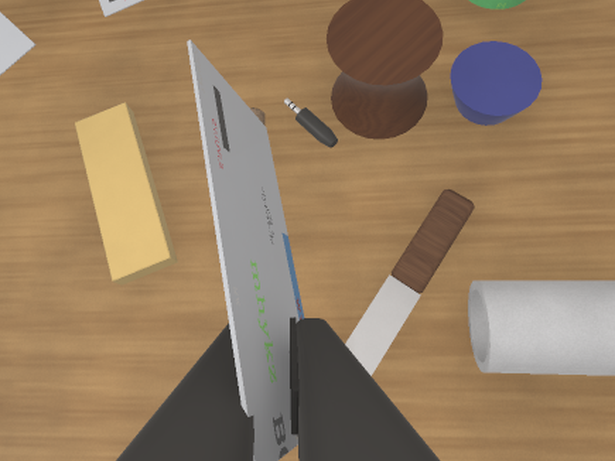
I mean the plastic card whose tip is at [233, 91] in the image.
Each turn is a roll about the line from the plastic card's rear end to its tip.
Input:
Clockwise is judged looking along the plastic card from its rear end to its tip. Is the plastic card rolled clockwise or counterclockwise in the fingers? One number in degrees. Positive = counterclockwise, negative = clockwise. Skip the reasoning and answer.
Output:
17
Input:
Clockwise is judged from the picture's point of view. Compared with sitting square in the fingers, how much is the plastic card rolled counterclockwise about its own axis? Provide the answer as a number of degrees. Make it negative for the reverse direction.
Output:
17
